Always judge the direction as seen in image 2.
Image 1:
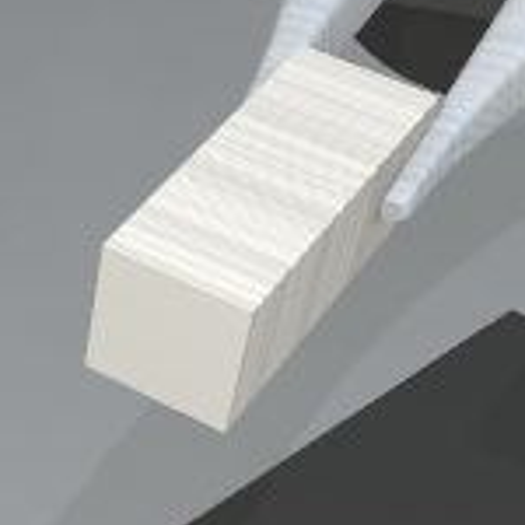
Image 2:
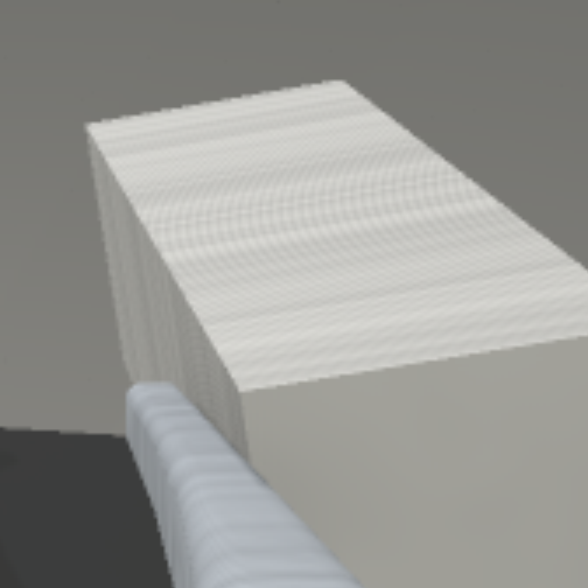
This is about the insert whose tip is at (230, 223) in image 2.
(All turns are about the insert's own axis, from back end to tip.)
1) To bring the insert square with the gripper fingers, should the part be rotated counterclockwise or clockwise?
clockwise

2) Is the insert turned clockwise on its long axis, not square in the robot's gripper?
no
